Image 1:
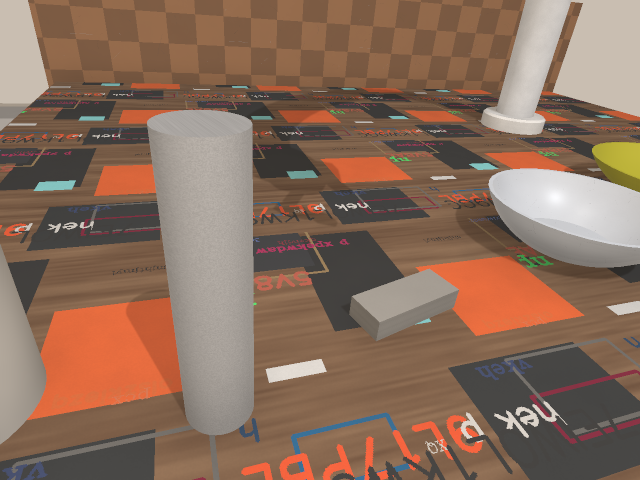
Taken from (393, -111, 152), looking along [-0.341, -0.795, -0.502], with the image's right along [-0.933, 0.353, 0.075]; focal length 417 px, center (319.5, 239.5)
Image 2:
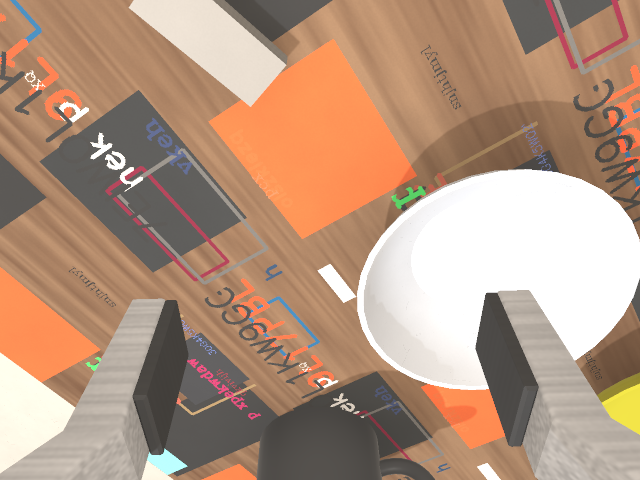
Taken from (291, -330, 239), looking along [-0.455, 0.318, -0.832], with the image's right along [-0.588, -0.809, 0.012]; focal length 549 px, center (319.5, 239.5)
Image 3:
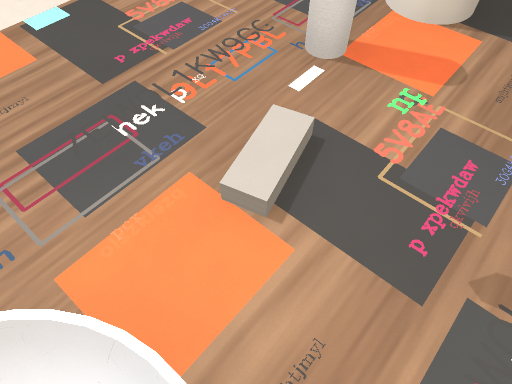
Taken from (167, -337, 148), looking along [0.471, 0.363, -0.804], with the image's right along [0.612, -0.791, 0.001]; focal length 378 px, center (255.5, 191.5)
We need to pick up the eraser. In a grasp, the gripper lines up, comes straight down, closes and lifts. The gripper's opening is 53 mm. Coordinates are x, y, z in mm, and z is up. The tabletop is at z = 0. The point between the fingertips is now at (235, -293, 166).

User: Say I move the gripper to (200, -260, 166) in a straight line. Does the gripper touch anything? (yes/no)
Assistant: no
